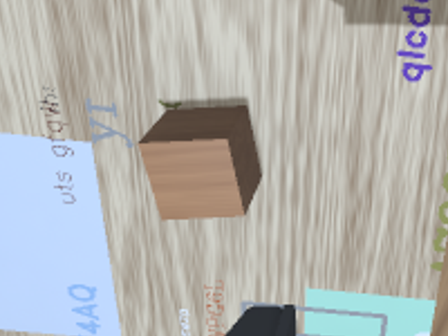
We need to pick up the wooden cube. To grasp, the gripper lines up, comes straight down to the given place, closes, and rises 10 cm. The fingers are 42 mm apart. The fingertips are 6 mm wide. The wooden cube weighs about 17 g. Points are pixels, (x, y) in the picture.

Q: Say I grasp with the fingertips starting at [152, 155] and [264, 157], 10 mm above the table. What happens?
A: It's held firmly, and lifts cleanly.
